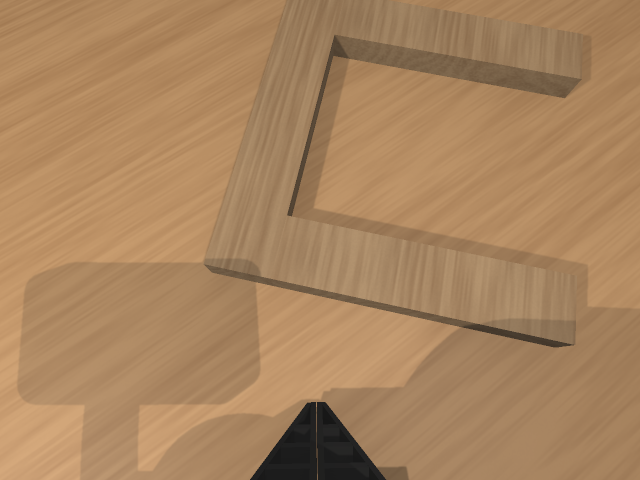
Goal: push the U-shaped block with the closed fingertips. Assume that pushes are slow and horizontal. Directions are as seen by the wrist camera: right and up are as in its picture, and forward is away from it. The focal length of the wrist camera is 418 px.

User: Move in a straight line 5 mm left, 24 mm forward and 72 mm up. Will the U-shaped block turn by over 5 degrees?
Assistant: Yes.

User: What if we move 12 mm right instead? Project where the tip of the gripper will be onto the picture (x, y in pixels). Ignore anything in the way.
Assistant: (348, 410)

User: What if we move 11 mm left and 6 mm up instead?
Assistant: (287, 394)
